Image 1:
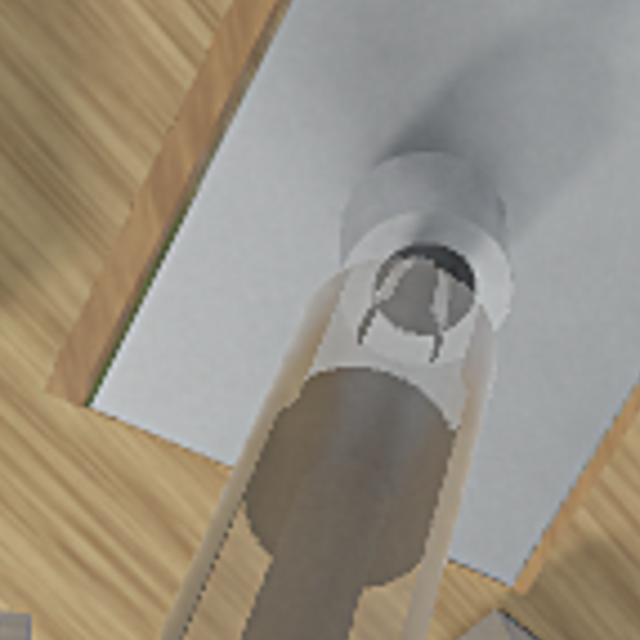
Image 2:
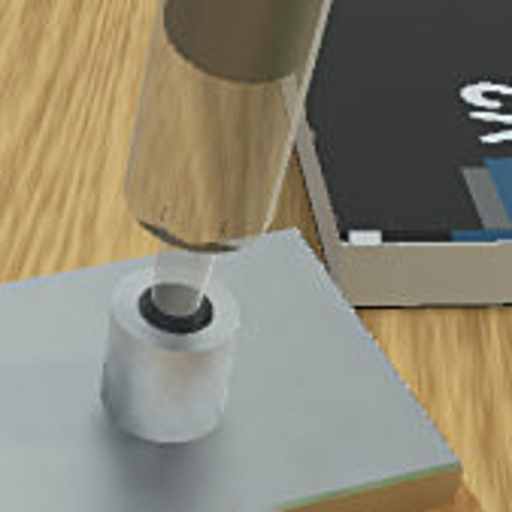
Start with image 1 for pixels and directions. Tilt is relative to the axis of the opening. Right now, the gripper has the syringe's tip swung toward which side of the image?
Right
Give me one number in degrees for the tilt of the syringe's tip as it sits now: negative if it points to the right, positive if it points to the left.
-7°
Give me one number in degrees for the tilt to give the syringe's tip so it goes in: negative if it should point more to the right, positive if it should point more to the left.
+7°
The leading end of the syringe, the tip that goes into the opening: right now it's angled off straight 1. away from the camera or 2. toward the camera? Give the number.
1
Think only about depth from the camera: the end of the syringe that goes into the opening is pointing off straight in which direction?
Away from the camera
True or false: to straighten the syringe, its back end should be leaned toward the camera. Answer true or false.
false
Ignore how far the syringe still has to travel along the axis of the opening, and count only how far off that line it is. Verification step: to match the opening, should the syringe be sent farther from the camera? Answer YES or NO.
YES
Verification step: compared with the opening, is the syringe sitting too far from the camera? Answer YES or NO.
NO
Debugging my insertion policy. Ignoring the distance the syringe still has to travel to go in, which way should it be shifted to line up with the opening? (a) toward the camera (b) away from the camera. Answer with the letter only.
b
